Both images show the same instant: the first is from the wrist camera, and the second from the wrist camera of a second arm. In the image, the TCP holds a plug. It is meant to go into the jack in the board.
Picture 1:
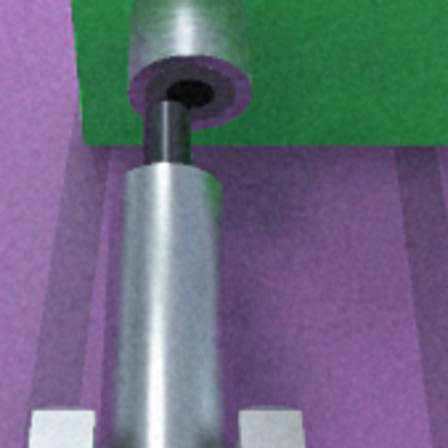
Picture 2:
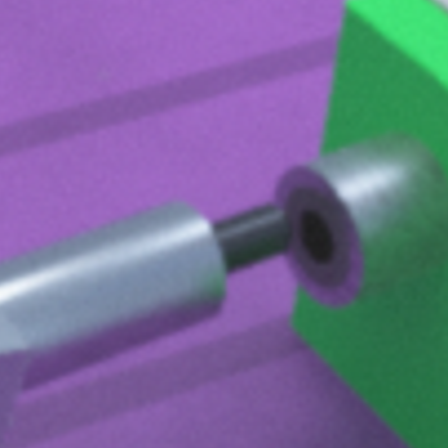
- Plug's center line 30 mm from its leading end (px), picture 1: [167, 380]
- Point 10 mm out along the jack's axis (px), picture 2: [235, 268]
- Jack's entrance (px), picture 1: [190, 93]
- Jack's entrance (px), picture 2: [316, 237]
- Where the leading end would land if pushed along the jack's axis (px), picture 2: [300, 218]
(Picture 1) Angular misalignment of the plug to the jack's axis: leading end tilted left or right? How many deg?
0 deg
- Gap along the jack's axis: 2.5 mm
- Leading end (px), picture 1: [167, 109]
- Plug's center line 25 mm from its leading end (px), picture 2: [68, 305]
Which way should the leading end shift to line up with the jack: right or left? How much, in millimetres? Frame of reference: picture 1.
Right, 2.7 mm
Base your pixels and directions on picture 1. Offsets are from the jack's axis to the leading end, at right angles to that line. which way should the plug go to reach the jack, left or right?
right
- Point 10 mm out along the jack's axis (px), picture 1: [191, 169]
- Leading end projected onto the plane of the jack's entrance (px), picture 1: [167, 91]
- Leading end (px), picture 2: [281, 226]
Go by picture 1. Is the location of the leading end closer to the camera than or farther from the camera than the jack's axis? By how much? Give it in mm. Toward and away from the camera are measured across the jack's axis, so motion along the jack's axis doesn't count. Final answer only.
Closer, 0.4 mm
